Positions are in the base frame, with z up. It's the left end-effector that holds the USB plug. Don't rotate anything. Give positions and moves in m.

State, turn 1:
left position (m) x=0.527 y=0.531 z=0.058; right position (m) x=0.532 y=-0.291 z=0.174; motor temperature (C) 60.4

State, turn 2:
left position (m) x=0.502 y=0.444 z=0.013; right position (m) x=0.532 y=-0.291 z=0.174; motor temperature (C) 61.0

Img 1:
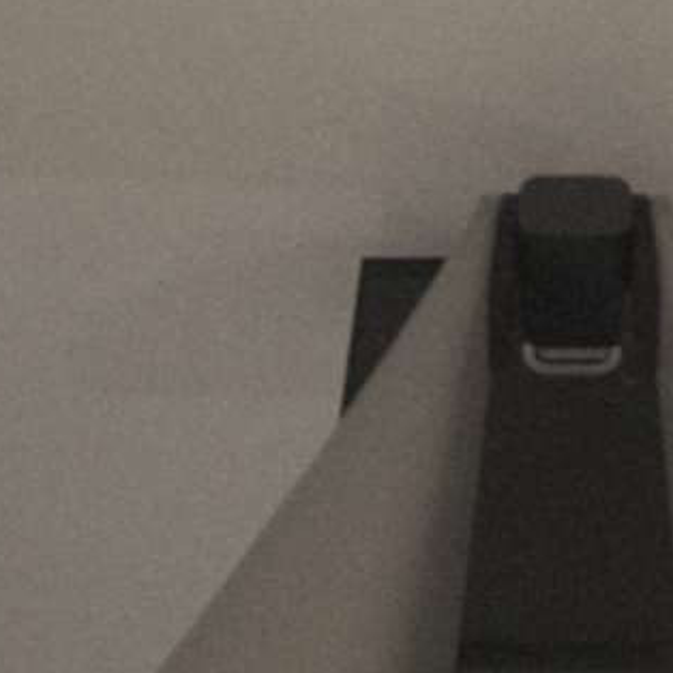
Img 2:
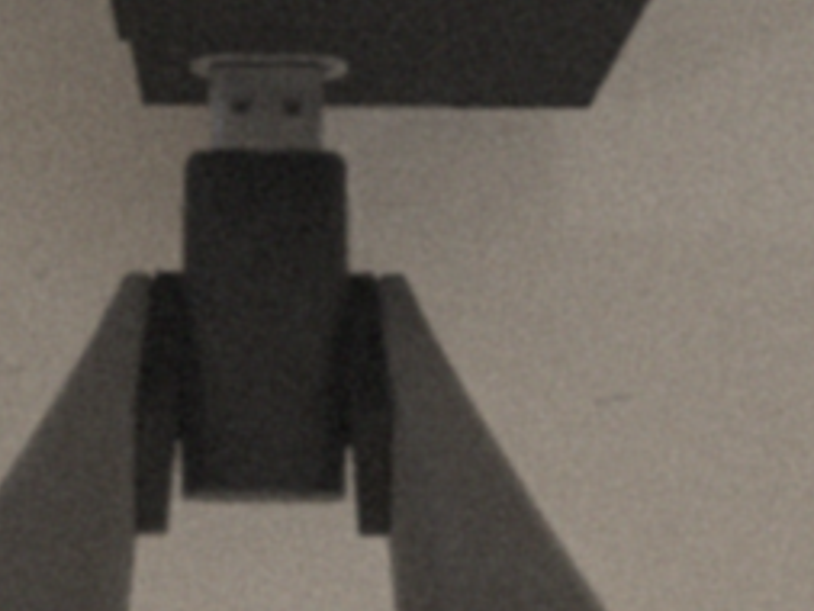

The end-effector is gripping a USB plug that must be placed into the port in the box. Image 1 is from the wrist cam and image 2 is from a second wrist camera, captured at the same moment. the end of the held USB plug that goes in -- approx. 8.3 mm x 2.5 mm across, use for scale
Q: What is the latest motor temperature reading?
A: 61.0 C

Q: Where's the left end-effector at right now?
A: x=0.502 y=0.444 z=0.013
